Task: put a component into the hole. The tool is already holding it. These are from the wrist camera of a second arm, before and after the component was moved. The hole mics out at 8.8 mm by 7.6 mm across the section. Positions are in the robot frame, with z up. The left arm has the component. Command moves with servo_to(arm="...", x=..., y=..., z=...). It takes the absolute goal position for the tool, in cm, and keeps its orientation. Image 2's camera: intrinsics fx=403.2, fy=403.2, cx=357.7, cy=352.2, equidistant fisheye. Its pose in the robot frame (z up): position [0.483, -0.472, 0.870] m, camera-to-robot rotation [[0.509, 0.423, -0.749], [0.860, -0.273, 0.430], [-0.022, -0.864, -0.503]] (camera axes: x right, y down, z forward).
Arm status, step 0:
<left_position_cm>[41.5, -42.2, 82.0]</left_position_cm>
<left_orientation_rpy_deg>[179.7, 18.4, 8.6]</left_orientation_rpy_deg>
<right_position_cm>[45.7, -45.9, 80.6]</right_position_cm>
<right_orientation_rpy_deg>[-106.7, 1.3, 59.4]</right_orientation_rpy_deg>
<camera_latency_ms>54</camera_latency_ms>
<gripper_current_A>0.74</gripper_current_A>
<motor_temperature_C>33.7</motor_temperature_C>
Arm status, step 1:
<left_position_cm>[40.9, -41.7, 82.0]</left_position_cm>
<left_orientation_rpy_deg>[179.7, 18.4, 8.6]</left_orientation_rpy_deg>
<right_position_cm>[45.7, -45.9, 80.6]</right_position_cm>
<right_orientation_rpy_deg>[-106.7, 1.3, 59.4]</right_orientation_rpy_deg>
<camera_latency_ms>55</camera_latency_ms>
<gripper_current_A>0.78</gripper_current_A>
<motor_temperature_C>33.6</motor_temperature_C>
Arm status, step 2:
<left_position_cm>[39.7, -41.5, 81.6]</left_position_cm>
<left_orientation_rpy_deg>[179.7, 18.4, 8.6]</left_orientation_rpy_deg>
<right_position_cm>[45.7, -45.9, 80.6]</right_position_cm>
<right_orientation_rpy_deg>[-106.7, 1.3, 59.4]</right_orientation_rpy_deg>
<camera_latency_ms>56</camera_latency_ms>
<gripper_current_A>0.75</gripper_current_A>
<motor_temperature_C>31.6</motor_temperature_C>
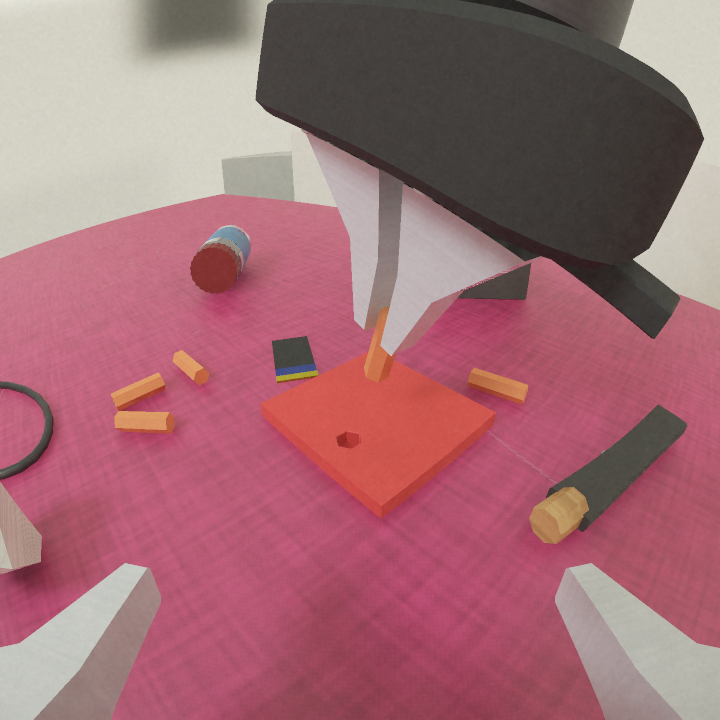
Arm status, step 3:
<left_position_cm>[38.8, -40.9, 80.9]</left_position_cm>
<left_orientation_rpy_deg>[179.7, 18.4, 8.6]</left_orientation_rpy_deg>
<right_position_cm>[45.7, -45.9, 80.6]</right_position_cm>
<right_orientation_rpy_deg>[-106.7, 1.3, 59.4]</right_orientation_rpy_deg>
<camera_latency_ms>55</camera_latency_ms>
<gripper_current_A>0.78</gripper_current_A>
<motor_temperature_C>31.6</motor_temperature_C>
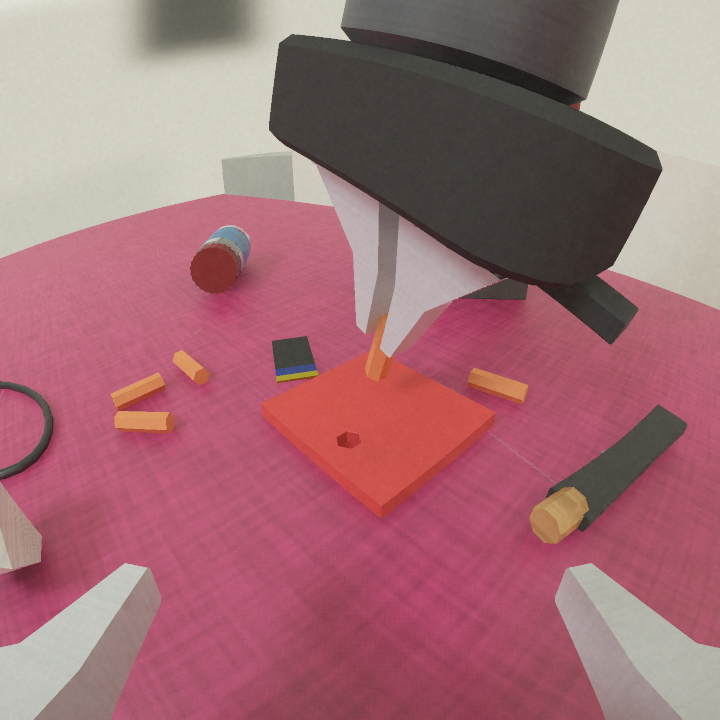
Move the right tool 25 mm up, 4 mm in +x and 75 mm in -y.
servo_to(arm="right", x=46.1, y=-53.4, z=83.1)
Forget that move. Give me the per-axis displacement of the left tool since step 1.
[-2.1, 0.8, -1.1]
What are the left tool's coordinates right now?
[38.8, -40.9, 80.9]
